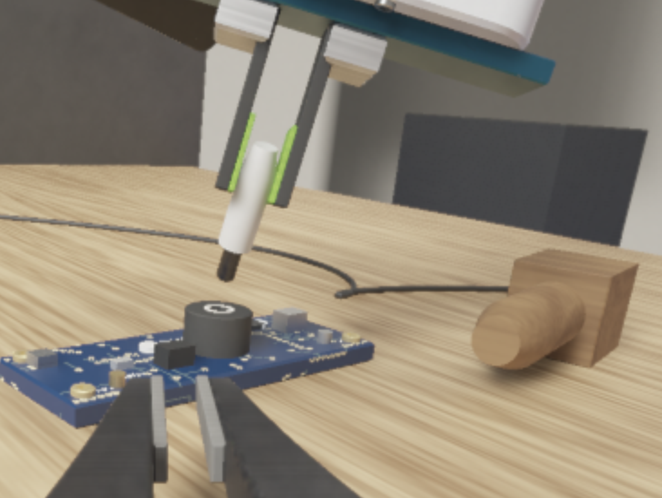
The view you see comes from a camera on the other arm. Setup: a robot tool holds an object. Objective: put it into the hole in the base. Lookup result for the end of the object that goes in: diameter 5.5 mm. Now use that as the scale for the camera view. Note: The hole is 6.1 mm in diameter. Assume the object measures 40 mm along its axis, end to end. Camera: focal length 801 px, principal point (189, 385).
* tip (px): (224, 278)
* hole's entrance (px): (219, 308)
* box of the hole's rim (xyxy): [208, 306, 229, 311]
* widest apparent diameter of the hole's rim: 21 px
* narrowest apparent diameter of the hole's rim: 5 px
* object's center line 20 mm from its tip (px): (244, 215)
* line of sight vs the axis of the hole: 76°
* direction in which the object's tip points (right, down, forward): [-0.25, 0.78, 0.57]
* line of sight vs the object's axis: 63°
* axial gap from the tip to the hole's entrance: 9.3 mm
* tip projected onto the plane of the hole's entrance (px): (221, 310)
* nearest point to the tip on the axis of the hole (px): (221, 277)
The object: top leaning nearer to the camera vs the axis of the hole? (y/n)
yes
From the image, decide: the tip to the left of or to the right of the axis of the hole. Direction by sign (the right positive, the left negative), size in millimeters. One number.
0.8
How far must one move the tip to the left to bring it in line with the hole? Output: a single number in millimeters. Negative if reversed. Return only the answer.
0.8
